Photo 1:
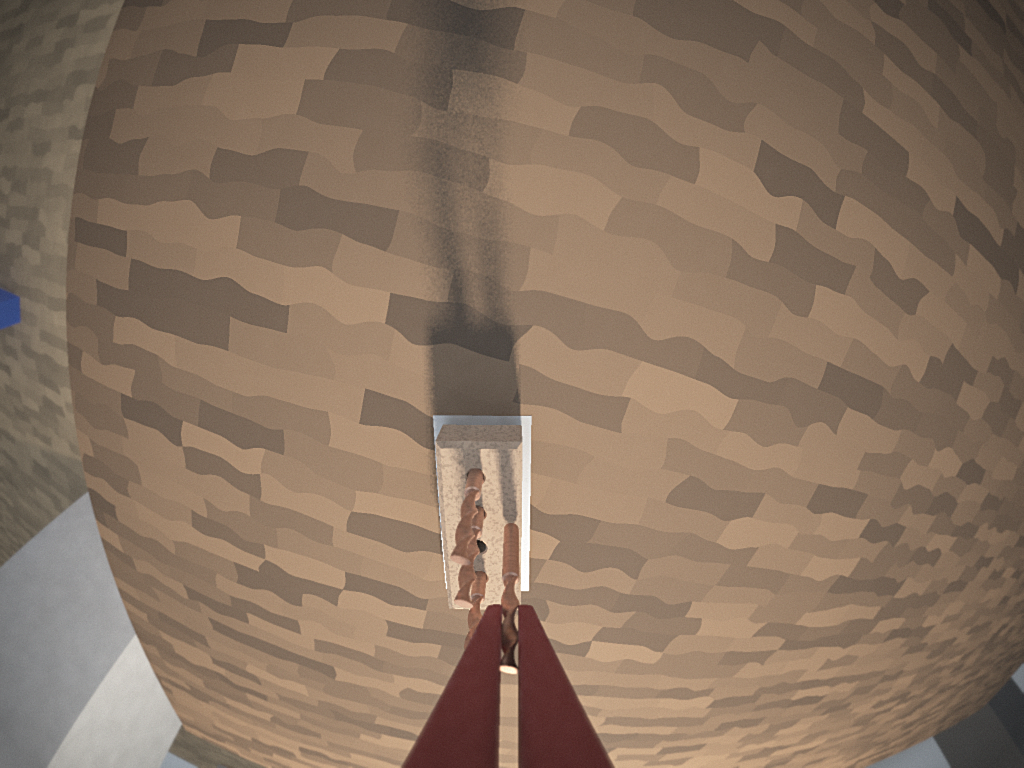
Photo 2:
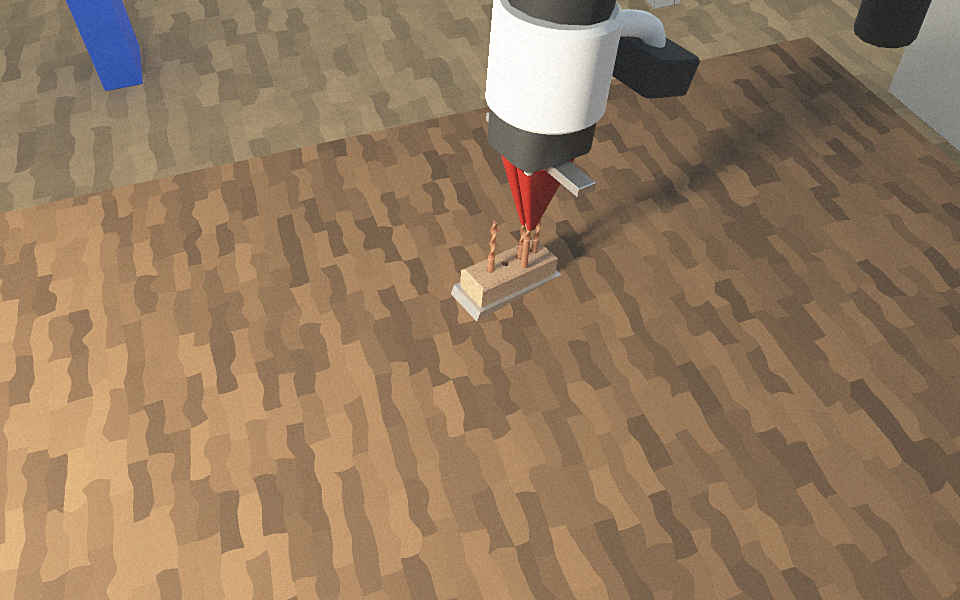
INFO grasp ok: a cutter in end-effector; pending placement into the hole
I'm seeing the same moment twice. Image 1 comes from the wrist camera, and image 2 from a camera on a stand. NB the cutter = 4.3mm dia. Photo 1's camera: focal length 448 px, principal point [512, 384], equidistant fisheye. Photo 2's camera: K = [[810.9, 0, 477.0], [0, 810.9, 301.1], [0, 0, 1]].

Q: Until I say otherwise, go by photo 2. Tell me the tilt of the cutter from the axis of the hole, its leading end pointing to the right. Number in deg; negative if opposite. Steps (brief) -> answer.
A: Leading end at [524, 266]
30 mm back along its center line: [527, 231]
If it were straight, that would be at [528, 231]
The difference has a component of 0.8 px to the left
At about 1.6 px/mm, that's 0.8 / 1.6 = 0.5 mm
Its rear end leans asin(0.5 / 30) = 1° that way, so its leading end points to the right
Answer: 1
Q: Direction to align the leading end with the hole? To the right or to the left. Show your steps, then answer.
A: Leading end at [524, 266], hole at [505, 263]
Gap along the axis ≈ 1.1 mm
Pushed straight in, it lands at [523, 267]
Its miss has a component of 19.0 px to the right
Scale that way ≈ 1.53 px/mm
Offset = 19.0 / 1.53 = 12.4 mm
Answer: Left
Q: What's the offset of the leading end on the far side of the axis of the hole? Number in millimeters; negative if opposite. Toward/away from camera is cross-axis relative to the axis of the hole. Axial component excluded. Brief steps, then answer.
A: Photo 2: leading end at [524, 266], hole at [505, 263]
Photo 1: leading end at [511, 528], hole at [478, 547]
Let g be the gap along the axis, d the offset away from photo 2's camera, and s the offset to the right in photo 2
s ≈ 12.5 mm
In photo 2 it looks -0.9 mm out along the axis: 0.74 g + 0.67 d - 0.01 s = -0.9
In photo 1 it looks -6.8 mm out along the axis: 0.57 g - 0.45 d - 0.68 s = -6.8
Solving: g = 1.1 mm, d = -2.4 mm
Answer: -2.4
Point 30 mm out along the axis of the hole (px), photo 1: [470, 613]
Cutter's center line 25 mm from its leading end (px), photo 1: [510, 582]
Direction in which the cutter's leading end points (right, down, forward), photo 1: [0.01, -0.25, 0.97]
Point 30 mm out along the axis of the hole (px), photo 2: [509, 228]
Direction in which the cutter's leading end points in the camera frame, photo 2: [-0.04, 0.70, 0.71]
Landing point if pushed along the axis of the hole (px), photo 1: [511, 526]
